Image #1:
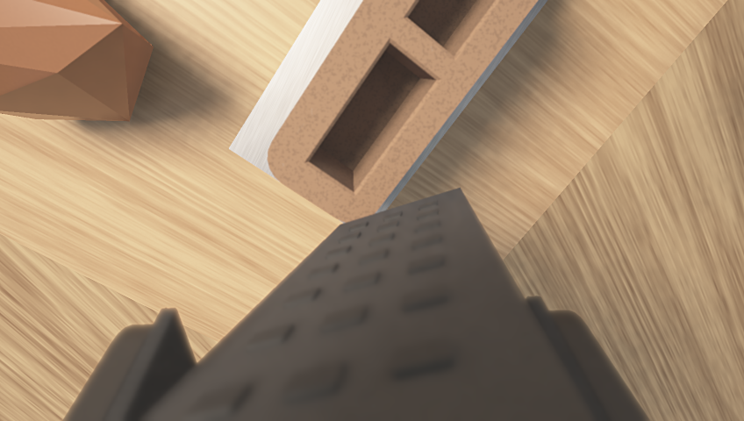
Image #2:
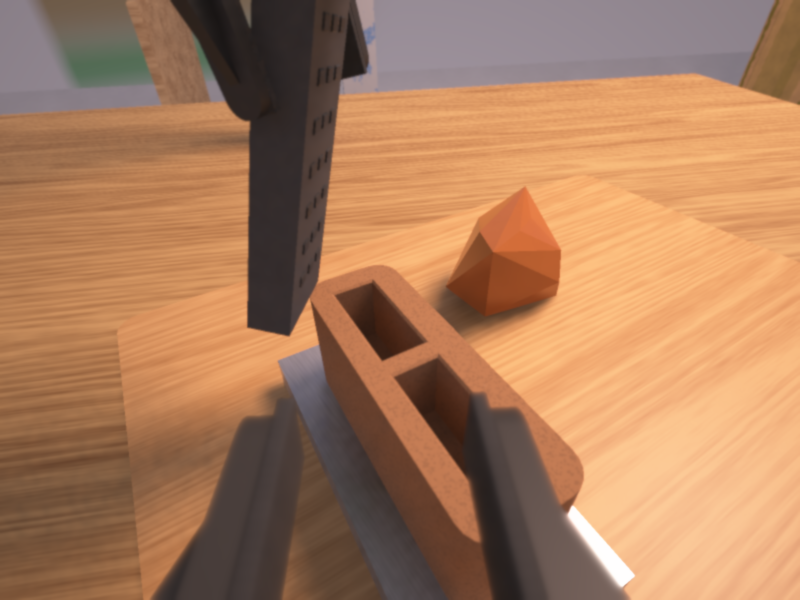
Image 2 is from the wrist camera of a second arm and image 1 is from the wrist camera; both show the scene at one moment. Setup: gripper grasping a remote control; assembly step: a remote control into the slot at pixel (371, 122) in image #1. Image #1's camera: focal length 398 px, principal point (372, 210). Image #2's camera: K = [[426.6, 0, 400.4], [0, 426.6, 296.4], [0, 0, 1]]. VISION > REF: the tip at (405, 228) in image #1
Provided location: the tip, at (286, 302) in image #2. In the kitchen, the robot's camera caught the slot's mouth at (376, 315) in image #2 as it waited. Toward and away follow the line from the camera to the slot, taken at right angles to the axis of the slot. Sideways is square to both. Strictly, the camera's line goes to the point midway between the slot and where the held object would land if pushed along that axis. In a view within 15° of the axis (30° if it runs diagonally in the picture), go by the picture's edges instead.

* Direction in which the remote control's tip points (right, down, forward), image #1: [0.14, -0.18, 0.97]
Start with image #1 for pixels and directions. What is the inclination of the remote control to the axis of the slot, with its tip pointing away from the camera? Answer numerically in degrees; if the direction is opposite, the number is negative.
12
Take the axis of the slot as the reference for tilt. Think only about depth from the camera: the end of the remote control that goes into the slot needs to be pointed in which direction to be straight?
Toward the camera
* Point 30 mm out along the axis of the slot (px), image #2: (370, 245)
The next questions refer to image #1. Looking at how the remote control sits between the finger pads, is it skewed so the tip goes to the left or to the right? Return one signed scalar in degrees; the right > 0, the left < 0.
11
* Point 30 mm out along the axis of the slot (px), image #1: (378, 139)
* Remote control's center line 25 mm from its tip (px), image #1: (399, 251)
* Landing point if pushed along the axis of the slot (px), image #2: (288, 310)
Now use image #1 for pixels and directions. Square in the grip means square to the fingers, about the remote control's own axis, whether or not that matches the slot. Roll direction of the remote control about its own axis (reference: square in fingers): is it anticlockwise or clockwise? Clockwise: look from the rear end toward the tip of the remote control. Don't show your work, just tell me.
Anticlockwise
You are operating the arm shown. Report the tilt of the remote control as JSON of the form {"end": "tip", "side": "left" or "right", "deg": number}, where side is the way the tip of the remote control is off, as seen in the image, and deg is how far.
{"end": "tip", "side": "right", "deg": 7}
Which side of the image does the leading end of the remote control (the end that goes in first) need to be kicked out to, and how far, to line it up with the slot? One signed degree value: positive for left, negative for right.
7°
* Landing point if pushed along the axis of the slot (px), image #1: (403, 223)
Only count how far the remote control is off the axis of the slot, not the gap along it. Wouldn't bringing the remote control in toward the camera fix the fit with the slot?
Yes
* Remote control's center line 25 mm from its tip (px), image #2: (290, 240)
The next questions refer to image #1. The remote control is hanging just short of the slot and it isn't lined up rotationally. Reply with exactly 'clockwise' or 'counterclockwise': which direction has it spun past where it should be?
clockwise
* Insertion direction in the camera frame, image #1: [-0.05, -0.33, 0.94]
